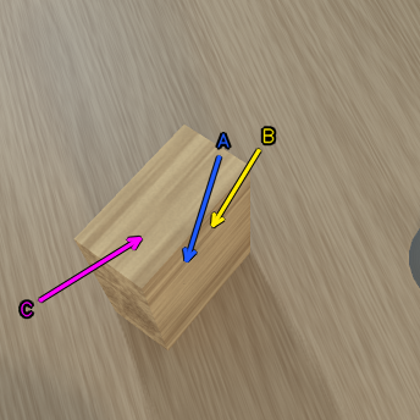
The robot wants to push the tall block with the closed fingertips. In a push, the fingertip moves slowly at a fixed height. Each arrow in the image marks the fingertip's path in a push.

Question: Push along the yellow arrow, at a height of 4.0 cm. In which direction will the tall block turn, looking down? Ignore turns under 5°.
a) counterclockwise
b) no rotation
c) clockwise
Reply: c
